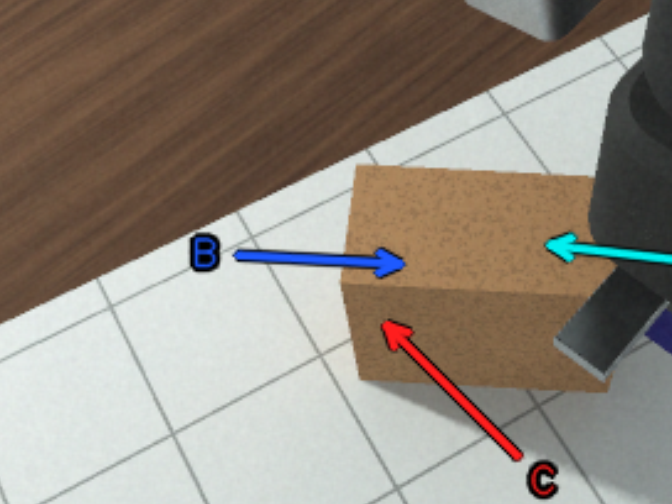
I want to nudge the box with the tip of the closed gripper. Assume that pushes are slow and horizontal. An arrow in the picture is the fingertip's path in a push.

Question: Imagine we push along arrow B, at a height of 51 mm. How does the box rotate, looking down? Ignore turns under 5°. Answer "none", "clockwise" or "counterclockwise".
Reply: none
